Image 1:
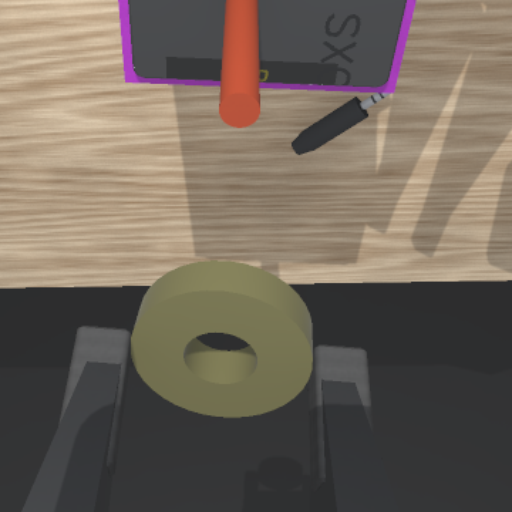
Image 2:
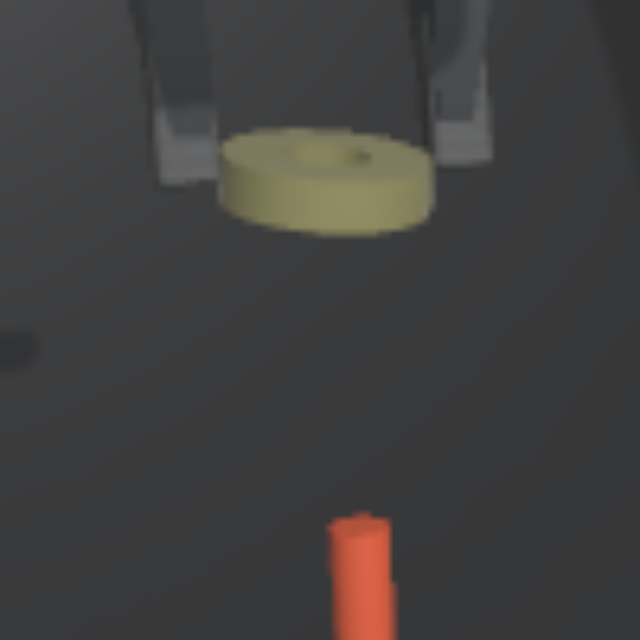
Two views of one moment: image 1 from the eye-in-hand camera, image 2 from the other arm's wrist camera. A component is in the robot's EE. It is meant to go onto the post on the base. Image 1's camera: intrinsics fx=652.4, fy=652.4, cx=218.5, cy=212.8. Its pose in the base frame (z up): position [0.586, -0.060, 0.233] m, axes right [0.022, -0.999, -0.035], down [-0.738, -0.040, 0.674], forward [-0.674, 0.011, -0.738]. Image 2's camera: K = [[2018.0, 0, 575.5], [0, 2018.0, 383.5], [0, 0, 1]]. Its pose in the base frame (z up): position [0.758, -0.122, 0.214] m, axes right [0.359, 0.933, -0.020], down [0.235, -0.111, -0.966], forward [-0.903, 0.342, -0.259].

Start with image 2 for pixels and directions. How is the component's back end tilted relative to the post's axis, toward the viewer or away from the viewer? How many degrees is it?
6° toward

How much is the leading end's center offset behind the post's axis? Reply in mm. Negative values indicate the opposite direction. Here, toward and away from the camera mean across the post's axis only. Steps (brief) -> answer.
Image 2: leading end at (324, 205), post at (359, 526)
Image 1: leading end at (224, 326), post at (239, 110)
Let g be the gap along the axis, d the offset away from image 2's camera, and s the offset to the right in image 2
s ≈ -2.3 mm
In image 2 it looks 41.9 mm out along the axis: 0.95 g + 0.32 d = 41.9
In image 1 it looks 33.8 mm out along the axis: 0.55 g + 0.8 d - 0.22 s = 33.8
Solving: g = 39.2 mm, d = 14.7 mm
Answer: 14.7

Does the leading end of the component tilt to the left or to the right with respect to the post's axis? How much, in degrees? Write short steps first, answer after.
Leading end at (324, 205)
10 mm back along its center line: (328, 130)
If it were straight, that would be at (320, 129)
The difference has a component of 8.0 px to the right
At about 7.82 px/mm, that's 8.0 / 7.82 = 1.0 mm
Its back end leans asin(1.0 / 10) = 6° that way, so its leading end points to the left
Answer: 6° left

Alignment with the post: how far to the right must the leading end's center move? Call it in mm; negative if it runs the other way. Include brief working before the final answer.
Leading end at (324, 205), post at (359, 526)
Gap along the axis ≈ 39.3 mm
Pushed straight on, it lands at (339, 492)
Its miss has a component of 17.6 px to the left
Scale that way ≈ 7.63 px/mm
Offset = 17.6 / 7.63 = 2.3 mm
Answer: 2.3
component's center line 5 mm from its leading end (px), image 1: (221, 349)
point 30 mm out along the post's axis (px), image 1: (237, 219)
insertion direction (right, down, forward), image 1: [0.04, -0.67, 0.74]
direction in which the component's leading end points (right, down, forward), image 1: [0.11, -0.58, 0.81]
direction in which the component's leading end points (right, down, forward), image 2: [-0.09, 0.94, 0.34]
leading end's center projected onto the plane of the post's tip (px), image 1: (230, 171)
